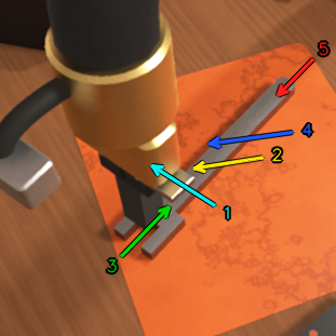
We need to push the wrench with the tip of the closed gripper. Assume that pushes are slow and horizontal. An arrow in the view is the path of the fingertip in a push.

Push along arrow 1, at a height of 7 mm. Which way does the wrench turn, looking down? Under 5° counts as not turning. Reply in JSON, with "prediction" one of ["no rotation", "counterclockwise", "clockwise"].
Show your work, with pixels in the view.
The push goes from (214, 205) to (152, 166).
In the view, it goes mostly left.
The center of mass is at (209, 165).
The push's line passes below the center of mass.
Pushing left, below the center of mass, turns it clockwise.
Answer: {"prediction": "clockwise"}
